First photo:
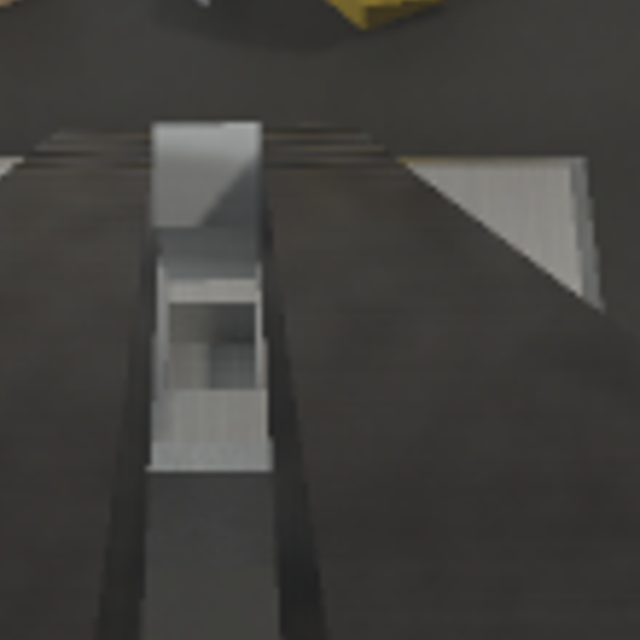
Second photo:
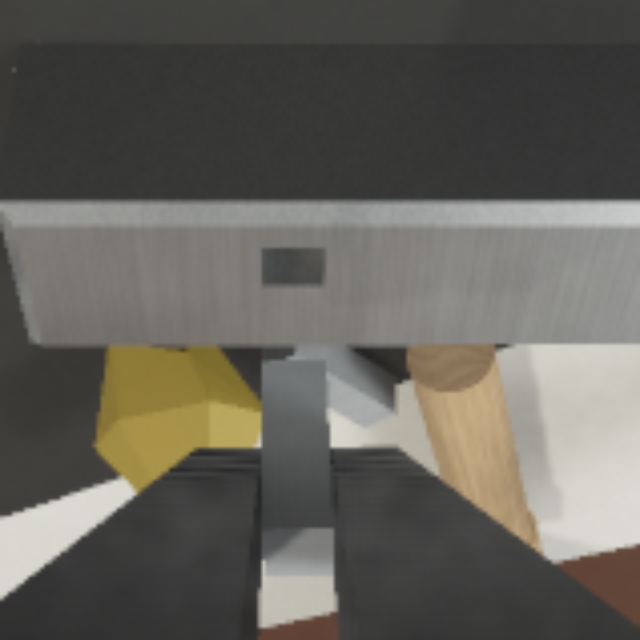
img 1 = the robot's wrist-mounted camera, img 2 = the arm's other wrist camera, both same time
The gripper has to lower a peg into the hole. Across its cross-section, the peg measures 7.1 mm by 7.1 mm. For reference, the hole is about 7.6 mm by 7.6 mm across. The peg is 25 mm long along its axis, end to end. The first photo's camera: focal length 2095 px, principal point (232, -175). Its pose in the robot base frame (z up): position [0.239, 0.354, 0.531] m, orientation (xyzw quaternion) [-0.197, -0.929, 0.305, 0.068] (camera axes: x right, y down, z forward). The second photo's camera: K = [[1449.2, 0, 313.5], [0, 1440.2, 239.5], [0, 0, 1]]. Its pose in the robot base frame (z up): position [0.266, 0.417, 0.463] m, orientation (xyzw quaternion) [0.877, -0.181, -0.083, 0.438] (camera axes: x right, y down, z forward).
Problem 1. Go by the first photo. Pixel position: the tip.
(210, 235)
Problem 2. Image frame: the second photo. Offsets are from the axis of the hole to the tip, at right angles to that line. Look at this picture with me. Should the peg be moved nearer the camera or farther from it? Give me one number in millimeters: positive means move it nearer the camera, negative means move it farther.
+3.5 mm
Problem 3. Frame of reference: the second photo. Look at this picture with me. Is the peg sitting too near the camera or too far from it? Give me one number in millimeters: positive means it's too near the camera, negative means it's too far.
-3.5 mm
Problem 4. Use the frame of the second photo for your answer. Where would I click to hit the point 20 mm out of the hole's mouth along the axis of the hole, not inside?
(293, 414)
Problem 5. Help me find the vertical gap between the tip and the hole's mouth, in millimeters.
13.9 mm
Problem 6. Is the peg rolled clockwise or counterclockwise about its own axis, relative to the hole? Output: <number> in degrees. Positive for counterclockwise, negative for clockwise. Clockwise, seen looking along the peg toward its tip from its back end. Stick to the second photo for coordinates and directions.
+0.7
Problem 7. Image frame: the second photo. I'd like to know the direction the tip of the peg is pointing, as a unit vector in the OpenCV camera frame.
[-0.02, -0.60, 0.80]
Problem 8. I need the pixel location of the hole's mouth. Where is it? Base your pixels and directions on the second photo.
(292, 267)
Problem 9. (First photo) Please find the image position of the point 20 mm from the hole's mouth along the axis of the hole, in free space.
(212, 242)
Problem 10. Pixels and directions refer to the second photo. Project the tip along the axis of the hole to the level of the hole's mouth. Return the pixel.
(293, 284)
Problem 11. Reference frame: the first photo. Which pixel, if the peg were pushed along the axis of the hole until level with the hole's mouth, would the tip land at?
(211, 306)
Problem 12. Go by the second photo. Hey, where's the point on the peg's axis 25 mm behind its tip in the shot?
(298, 552)
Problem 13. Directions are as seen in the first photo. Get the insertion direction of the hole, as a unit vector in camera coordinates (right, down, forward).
[-0.01, 0.59, 0.80]
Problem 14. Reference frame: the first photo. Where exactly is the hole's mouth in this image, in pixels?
(212, 345)
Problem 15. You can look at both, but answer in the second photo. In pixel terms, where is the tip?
(294, 383)
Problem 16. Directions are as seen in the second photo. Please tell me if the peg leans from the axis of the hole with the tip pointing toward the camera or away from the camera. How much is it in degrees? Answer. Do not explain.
Away, 16.0°
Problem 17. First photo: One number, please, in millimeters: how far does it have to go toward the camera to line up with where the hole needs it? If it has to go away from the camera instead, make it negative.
+3.5 mm
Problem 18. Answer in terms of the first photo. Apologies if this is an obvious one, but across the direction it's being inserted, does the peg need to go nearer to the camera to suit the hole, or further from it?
nearer
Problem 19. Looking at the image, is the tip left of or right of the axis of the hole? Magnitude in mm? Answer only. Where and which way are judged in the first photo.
Left, 0.1 mm
